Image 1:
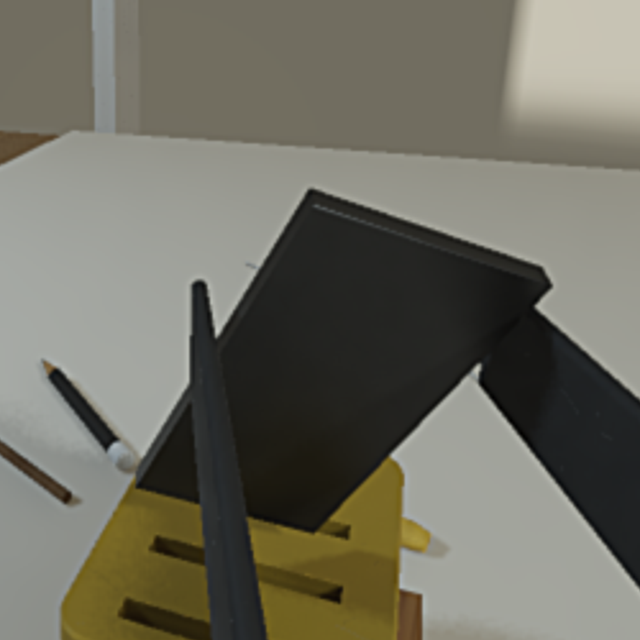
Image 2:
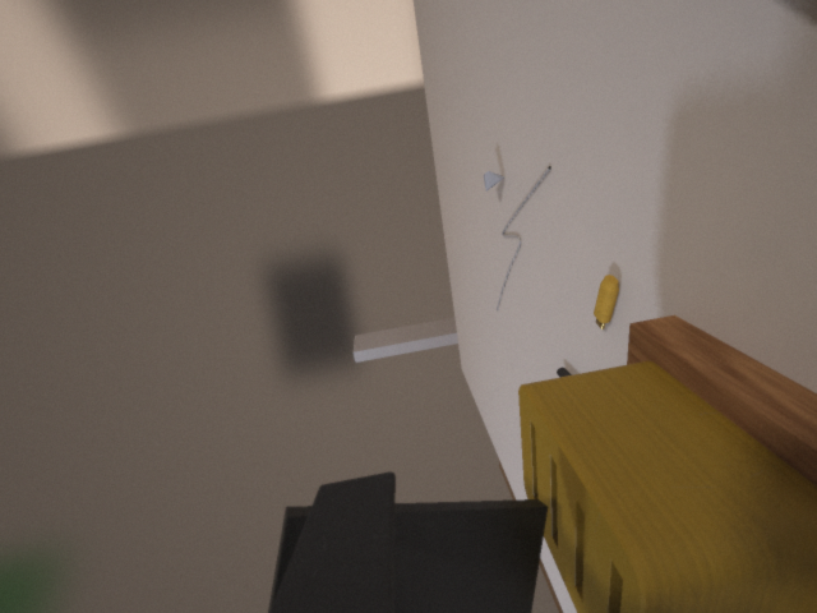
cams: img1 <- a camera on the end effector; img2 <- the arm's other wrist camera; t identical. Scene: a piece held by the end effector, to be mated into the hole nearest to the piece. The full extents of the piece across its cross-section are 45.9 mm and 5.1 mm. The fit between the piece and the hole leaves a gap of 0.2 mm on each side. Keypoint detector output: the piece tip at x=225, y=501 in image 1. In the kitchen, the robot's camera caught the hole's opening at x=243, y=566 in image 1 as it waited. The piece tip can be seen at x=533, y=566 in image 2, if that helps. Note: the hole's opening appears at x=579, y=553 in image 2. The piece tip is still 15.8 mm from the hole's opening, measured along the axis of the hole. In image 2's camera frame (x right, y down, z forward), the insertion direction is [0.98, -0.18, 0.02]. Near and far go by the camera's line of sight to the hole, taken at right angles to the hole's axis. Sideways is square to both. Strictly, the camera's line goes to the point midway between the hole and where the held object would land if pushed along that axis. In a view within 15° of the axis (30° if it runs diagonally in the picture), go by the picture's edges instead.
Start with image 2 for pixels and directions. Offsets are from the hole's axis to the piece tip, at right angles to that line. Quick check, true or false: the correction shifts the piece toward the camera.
True
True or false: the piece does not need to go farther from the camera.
True
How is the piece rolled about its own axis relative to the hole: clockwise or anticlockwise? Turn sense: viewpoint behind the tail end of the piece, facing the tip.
Anticlockwise
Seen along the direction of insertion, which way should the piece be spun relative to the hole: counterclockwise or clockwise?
It should be spun clockwise.
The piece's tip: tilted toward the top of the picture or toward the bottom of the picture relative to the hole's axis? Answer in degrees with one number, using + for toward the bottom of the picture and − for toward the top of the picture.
3
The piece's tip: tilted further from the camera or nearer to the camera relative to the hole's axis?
Further
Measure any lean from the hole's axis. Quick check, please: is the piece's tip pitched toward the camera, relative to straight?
No
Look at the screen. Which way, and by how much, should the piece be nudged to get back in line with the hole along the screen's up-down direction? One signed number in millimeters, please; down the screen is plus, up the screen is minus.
-1.3 mm
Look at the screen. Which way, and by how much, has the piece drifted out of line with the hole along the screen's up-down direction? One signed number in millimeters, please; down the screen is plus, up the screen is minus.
+1.3 mm
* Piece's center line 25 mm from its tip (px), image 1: x=270, y=444
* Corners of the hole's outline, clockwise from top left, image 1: x=156, y=534, x=342, y=584, x=339, y=603, x=149, y=550
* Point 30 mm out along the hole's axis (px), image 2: x=495, y=569
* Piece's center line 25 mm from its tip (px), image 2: x=474, y=572
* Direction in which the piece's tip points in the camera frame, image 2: [0.92, 0.16, 0.36]
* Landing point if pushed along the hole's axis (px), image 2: x=576, y=558
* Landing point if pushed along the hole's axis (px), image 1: x=223, y=555
